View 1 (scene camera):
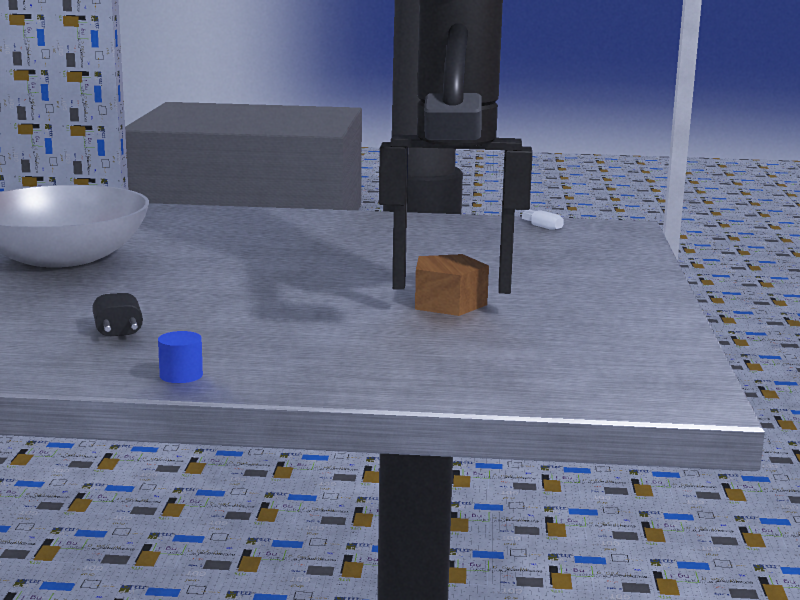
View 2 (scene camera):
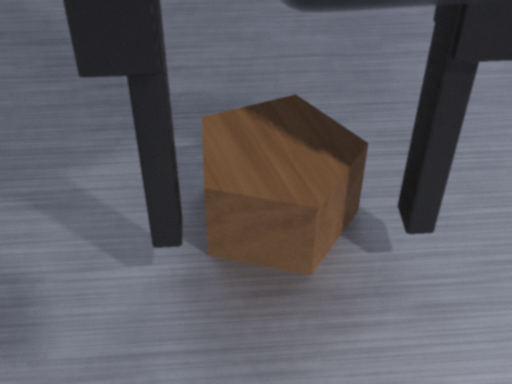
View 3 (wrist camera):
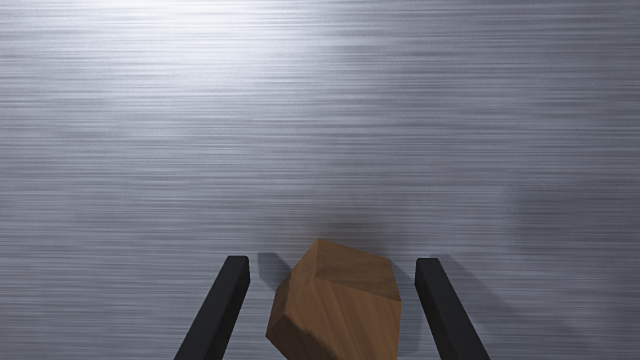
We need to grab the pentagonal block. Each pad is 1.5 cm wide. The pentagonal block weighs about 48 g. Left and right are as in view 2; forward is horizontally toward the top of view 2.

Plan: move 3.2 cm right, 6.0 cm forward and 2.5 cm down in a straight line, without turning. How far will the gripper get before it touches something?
About 1.6 cm
